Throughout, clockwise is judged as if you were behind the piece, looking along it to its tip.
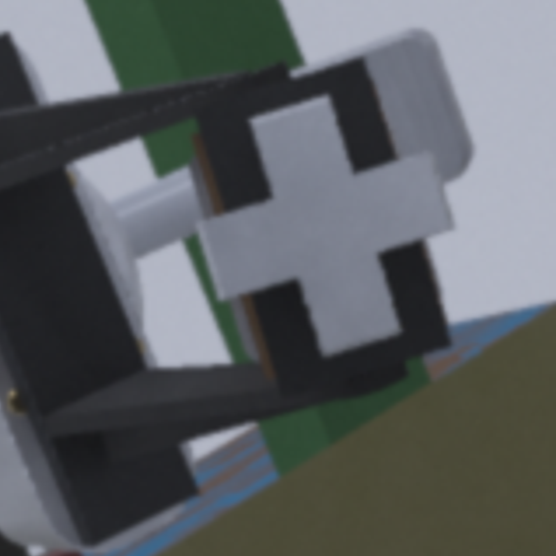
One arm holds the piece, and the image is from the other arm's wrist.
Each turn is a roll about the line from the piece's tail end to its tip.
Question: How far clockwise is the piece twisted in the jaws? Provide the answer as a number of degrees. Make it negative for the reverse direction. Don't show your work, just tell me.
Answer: -5
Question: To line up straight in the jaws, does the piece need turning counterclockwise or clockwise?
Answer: clockwise
